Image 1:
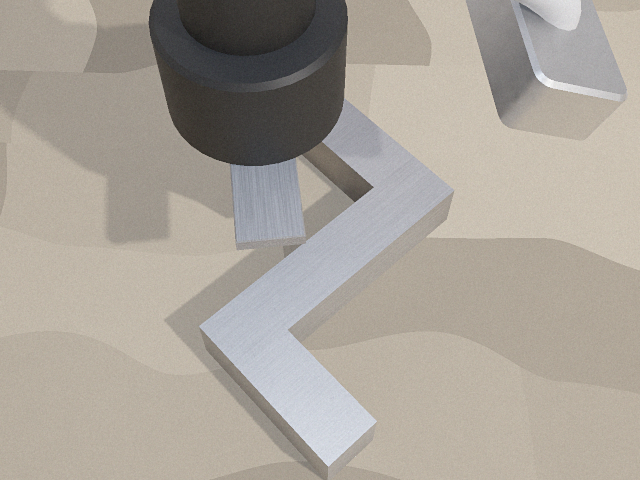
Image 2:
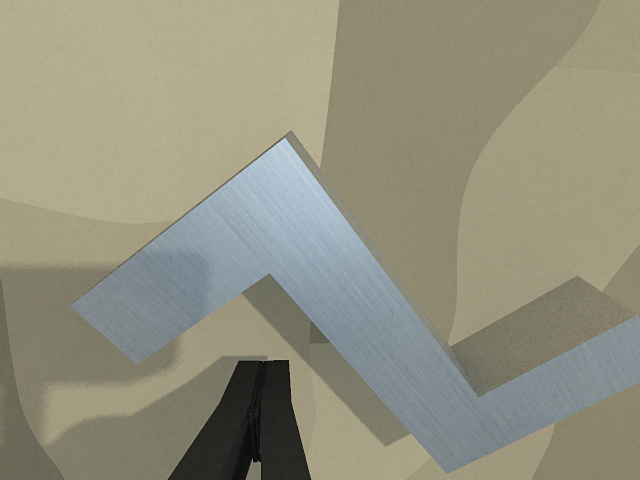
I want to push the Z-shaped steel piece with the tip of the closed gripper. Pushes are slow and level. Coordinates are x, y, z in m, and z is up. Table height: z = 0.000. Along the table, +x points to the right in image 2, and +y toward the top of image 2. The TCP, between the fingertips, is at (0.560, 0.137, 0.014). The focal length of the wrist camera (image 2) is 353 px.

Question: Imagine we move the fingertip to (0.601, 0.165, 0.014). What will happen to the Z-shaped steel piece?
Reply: It slides along with almost no turn.

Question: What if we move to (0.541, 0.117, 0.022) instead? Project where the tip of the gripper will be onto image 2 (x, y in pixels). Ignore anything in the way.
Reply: (210, 444)

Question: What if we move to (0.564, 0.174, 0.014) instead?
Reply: (272, 288)

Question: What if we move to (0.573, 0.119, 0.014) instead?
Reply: (304, 421)

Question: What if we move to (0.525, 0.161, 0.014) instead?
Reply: (153, 323)
